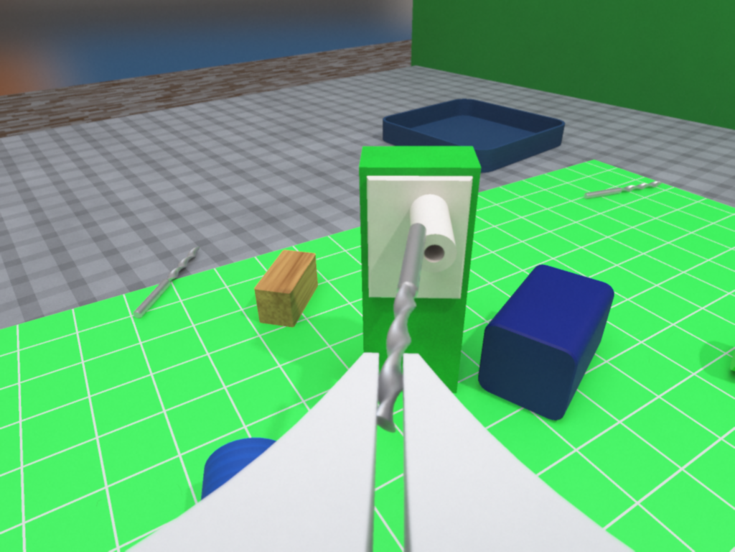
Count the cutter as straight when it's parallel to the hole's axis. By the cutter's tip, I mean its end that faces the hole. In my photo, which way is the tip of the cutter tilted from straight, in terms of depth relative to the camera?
Away from the camera
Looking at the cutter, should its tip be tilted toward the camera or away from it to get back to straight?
toward
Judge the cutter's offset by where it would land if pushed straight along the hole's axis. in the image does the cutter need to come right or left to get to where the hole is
right
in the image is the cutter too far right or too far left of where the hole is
too far left
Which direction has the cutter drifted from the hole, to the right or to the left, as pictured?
It has drifted to the left.
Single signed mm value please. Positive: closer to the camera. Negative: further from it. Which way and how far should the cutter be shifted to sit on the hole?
-9.0
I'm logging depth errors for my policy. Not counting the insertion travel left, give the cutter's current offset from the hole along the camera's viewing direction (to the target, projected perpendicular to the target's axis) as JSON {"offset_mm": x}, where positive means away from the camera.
{"offset_mm": -9.0}
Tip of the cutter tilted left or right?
Right
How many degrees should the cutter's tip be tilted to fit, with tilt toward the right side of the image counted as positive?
-6°
